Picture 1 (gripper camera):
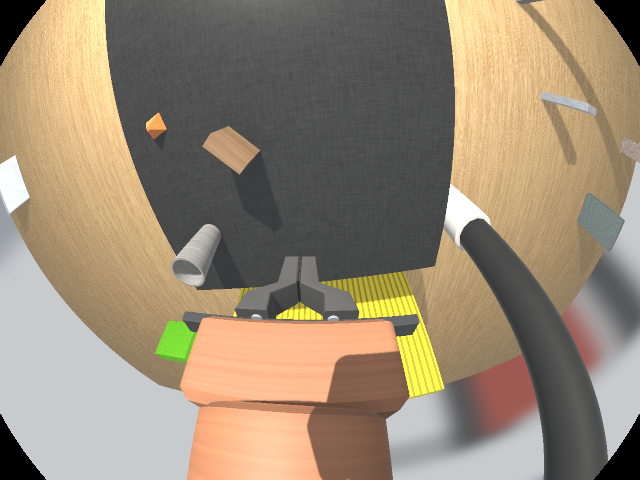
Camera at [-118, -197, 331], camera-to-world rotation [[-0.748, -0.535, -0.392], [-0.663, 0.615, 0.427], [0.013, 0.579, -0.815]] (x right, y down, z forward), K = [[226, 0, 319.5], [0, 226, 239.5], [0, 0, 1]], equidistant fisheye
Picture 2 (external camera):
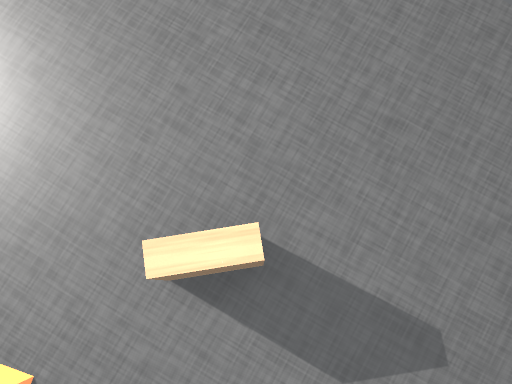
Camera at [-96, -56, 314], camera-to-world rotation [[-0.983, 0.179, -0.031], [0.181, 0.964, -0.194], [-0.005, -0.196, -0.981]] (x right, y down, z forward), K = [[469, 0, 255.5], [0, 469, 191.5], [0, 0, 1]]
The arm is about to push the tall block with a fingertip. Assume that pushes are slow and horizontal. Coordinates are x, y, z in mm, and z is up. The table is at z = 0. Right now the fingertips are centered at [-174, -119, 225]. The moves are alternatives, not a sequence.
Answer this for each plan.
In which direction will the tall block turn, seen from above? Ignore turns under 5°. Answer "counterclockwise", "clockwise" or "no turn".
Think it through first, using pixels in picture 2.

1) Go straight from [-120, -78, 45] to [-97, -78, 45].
Center of mass: [209, 254]
Path: [292, 239] to [252, 245]
The line of the push goes through the center of mass.
That leaves almost no lever to turn it.
Answer: no turn

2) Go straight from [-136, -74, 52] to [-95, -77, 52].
Center of mass: [209, 254]
Path: [321, 239] to [248, 247]
The line of the push goes through the center of mass.
That leaves almost no lever to turn it.
Answer: no turn
